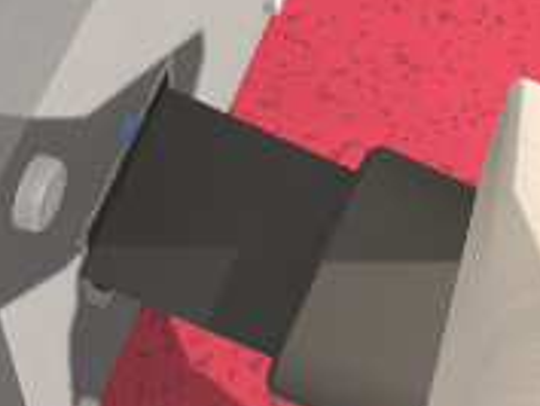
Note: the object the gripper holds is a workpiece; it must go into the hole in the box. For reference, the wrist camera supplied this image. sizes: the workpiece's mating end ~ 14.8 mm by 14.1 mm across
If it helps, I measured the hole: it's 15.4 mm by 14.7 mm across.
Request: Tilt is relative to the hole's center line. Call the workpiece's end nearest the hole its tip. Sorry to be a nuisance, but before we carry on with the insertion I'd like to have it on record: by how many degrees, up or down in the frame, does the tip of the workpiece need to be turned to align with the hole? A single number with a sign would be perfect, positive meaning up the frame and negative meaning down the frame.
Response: -5°

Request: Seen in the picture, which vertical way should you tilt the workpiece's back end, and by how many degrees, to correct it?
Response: Up, 5°

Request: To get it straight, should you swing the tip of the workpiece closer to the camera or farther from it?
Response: closer

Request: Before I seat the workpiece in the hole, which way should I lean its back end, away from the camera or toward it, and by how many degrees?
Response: Away from the camera, by 3 degrees.

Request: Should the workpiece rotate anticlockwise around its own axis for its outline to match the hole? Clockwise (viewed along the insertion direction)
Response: no

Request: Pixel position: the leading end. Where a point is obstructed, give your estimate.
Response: (144, 188)

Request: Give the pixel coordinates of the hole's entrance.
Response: (131, 195)

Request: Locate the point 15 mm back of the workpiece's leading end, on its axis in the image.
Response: (328, 268)

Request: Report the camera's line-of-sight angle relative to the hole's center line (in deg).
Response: 79

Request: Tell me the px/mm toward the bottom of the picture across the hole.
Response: 12.9

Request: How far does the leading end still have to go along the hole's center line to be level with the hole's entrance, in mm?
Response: 1.1 mm

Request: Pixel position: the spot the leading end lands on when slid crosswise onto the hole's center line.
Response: (145, 200)

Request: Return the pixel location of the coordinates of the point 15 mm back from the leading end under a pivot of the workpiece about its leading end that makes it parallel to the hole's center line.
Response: (334, 253)

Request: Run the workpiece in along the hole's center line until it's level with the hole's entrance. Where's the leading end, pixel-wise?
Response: (130, 183)
